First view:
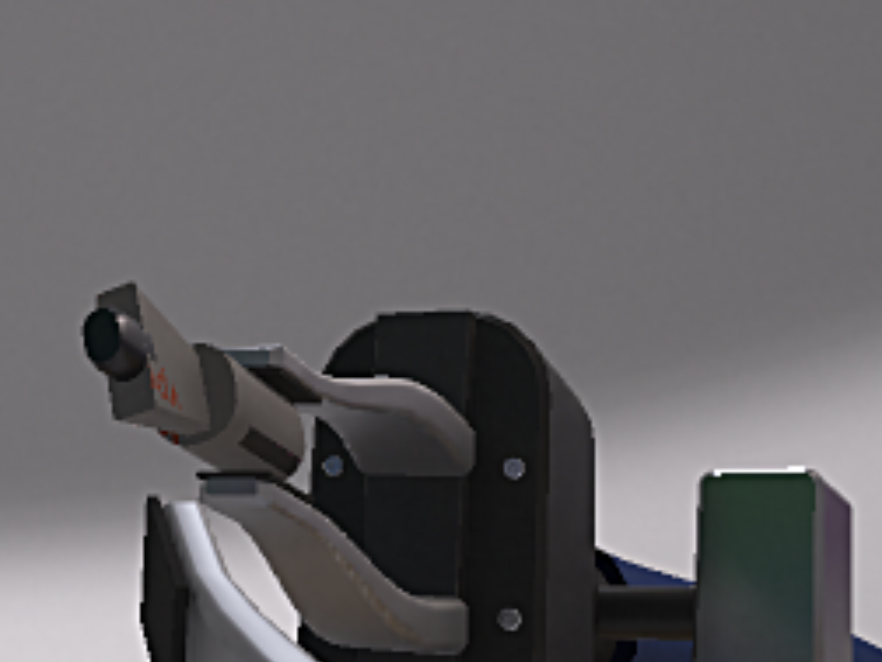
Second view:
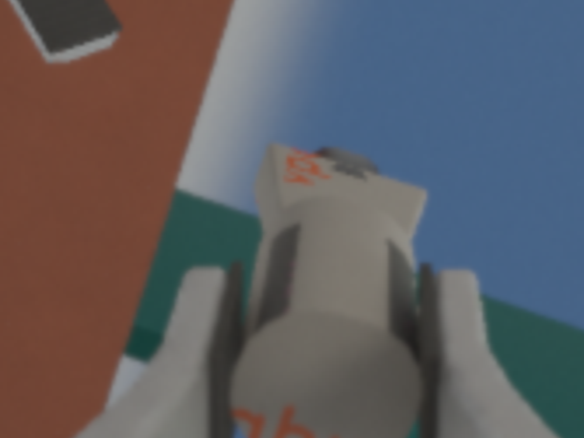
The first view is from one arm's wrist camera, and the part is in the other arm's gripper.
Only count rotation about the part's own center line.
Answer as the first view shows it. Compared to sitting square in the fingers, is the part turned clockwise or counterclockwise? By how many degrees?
counterclockwise, 17°

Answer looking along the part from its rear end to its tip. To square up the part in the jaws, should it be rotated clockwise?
no

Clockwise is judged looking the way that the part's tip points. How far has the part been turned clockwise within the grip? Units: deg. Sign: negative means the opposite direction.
17

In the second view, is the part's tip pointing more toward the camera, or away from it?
away

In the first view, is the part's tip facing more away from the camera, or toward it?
toward

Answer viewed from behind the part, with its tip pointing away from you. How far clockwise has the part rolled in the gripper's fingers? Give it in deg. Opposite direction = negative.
17
